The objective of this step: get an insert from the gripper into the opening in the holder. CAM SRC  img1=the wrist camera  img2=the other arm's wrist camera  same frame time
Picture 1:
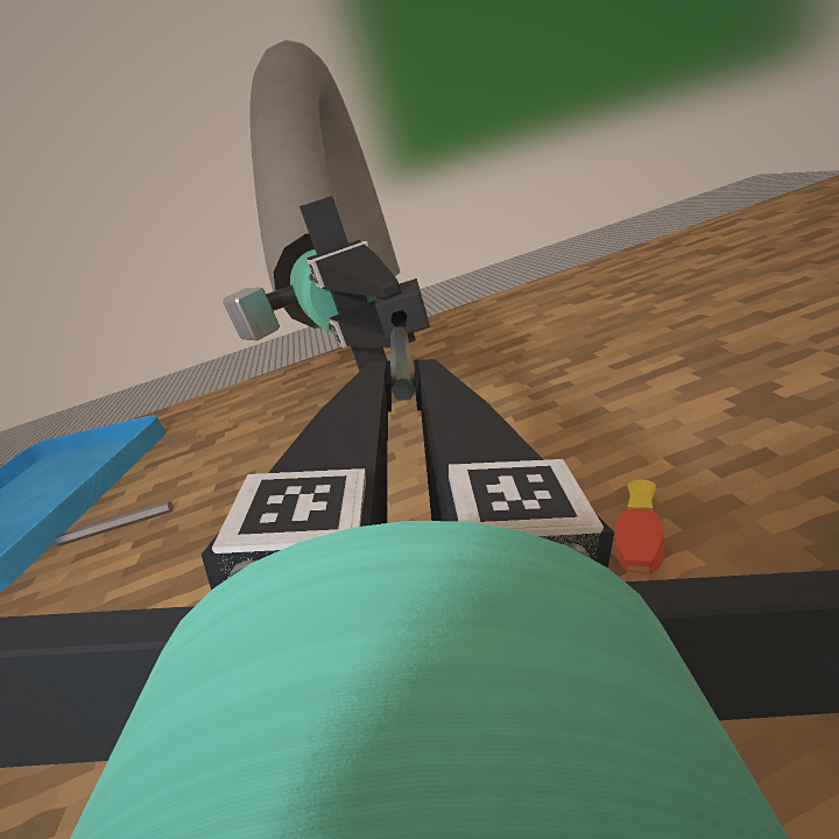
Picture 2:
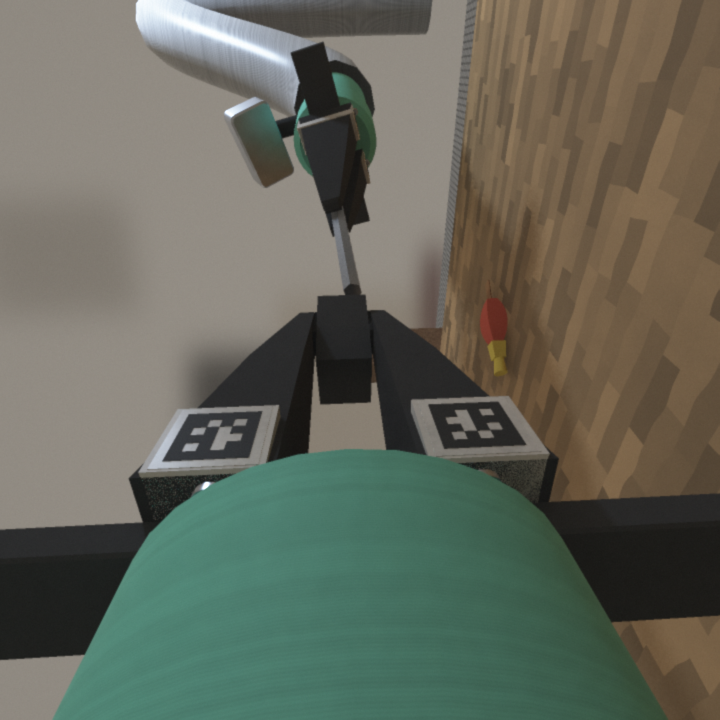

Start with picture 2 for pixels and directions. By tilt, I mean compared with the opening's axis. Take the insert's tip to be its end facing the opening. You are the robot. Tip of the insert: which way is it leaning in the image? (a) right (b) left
a

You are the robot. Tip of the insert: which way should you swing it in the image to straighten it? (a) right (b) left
b

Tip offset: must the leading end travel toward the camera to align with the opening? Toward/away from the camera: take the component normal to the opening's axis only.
No

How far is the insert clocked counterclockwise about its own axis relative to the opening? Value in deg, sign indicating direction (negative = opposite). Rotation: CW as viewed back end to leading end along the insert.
-14.6

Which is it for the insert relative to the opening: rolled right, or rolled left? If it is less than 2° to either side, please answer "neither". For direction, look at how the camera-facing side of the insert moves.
Left

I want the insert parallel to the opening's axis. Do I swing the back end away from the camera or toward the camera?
Toward

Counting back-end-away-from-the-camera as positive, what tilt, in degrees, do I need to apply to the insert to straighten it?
-1.7 degrees
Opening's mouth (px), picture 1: [400, 319]
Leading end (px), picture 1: [398, 334]
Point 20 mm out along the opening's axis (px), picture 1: [400, 330]
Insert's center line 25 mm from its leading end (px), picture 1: [399, 347]
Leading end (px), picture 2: [352, 291]
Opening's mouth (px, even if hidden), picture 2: [344, 313]
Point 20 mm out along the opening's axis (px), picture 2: [343, 283]
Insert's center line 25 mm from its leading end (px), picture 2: [346, 260]
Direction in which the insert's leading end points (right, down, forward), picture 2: [0.12, 0.67, -0.73]
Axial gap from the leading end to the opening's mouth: 11.6 mm
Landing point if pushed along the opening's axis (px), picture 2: [353, 309]
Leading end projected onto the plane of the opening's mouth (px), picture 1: [398, 327]

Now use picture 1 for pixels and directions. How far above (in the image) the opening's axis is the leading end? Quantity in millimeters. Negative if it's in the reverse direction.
-3.9

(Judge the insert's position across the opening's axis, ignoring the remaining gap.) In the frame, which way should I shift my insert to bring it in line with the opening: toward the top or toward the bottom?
top
